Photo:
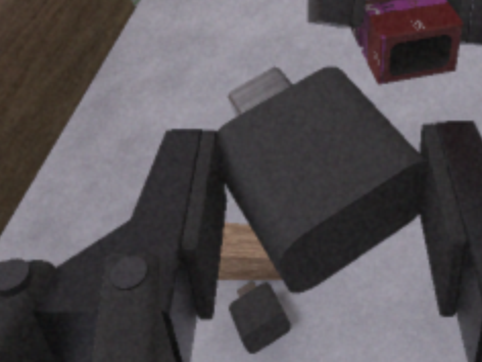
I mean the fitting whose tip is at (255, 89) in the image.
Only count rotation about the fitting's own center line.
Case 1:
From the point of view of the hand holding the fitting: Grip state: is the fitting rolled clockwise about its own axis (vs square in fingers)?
No
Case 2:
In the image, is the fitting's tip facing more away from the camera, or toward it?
Away
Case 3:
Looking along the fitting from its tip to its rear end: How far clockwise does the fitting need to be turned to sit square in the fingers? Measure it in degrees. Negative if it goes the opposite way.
-6.7
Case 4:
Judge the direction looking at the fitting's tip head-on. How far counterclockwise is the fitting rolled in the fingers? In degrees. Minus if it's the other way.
-6.7
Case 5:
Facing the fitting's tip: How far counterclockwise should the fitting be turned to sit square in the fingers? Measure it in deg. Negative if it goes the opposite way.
6.7
